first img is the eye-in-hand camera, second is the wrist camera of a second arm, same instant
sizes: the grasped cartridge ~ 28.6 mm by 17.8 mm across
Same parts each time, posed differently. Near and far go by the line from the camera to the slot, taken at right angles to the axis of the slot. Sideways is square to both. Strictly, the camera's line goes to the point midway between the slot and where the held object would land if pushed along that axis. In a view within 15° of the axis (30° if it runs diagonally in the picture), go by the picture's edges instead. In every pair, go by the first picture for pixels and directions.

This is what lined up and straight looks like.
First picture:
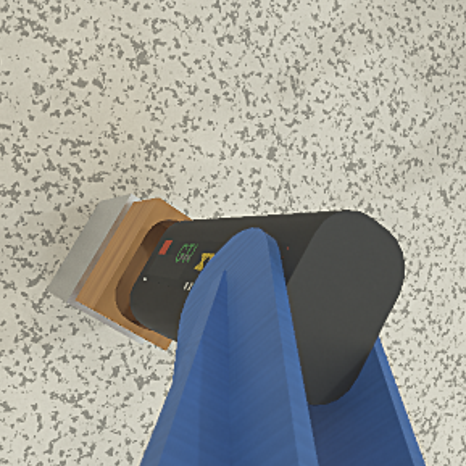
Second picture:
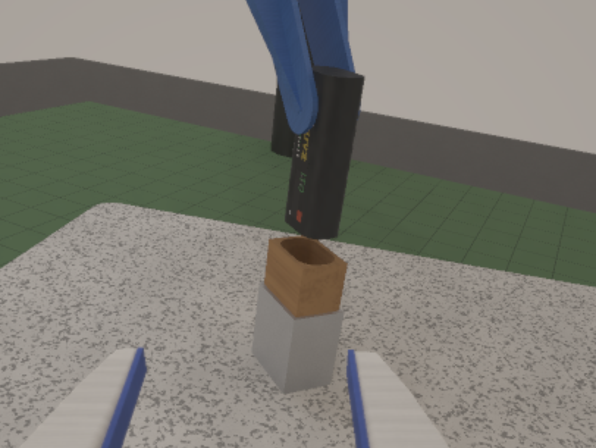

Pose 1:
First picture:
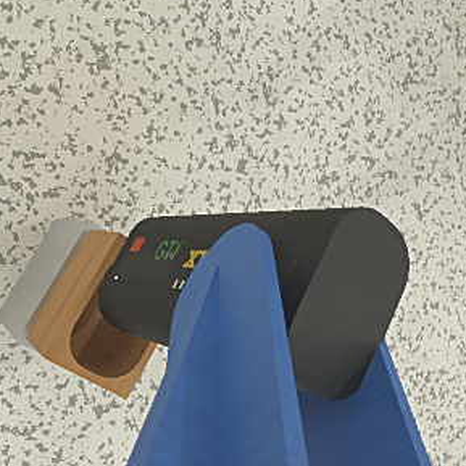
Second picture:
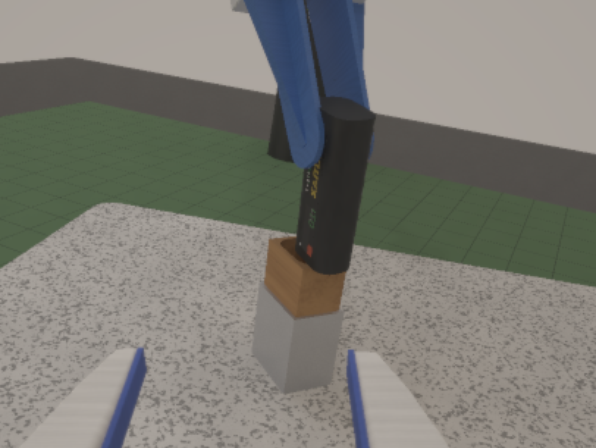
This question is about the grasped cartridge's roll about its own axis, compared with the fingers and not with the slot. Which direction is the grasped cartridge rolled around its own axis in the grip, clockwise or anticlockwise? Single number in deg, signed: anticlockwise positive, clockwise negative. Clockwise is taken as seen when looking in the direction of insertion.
0.5

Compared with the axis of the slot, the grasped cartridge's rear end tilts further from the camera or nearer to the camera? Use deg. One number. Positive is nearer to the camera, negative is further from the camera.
-5.3

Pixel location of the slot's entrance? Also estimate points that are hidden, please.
[123, 317]
